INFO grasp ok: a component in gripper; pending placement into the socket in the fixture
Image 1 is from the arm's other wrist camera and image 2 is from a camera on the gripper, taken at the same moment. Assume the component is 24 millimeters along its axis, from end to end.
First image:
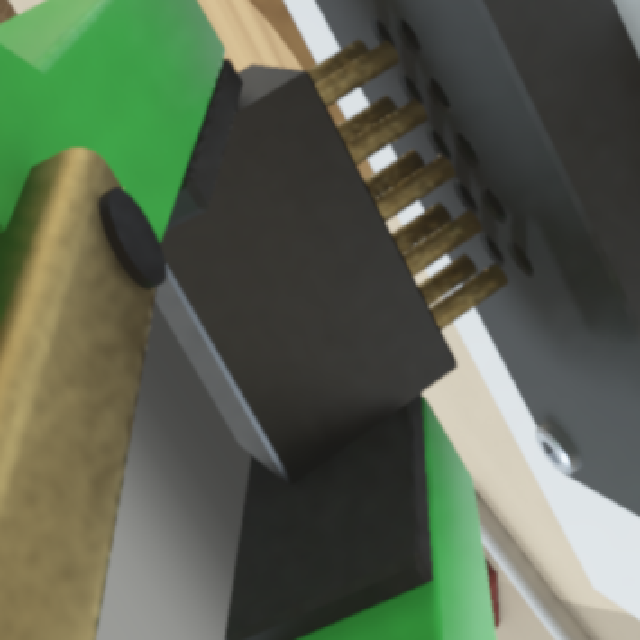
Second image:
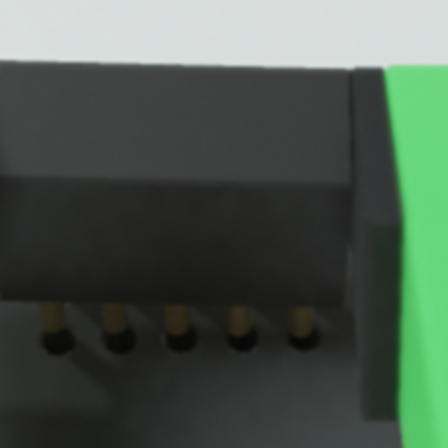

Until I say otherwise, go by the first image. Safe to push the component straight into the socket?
No. Turn the component 2 degrees counterclockwise, as seen from its rear end. Then guide it straight in.
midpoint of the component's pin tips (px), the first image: (432, 162)
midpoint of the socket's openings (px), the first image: (452, 147)
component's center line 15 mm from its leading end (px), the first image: (278, 263)
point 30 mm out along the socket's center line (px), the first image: (130, 353)
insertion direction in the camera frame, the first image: [0.81, -0.52, 0.27]
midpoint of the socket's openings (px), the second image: (182, 311)
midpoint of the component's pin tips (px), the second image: (178, 297)
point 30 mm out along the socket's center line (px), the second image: (171, 71)
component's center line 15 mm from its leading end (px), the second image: (173, 191)
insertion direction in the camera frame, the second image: [-0.03, 0.68, 0.74]
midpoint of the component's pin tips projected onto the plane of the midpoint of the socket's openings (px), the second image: (179, 310)
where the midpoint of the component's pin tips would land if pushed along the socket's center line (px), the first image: (452, 150)
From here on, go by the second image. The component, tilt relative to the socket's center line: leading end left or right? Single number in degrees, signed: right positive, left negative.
0
